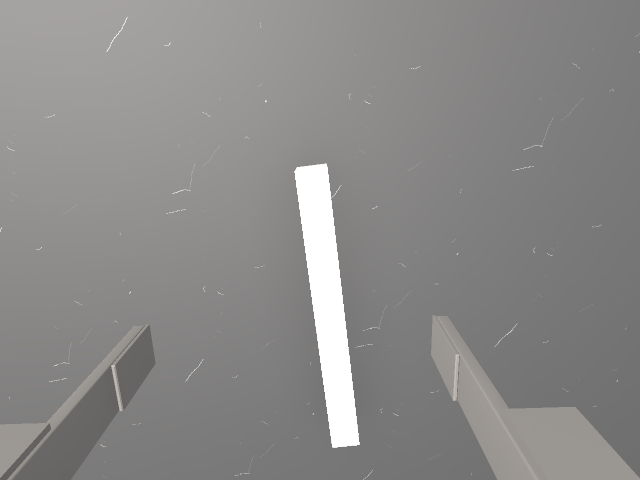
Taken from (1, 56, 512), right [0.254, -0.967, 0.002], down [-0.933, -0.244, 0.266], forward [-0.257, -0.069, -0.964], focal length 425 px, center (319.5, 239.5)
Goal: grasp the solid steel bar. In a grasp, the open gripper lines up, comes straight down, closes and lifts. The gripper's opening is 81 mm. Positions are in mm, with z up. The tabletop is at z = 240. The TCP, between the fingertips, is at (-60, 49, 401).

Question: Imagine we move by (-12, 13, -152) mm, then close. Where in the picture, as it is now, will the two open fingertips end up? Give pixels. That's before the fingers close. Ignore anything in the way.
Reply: (218, 237) and (345, 233)

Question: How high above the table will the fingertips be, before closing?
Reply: 9 mm

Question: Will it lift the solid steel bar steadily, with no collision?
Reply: No.
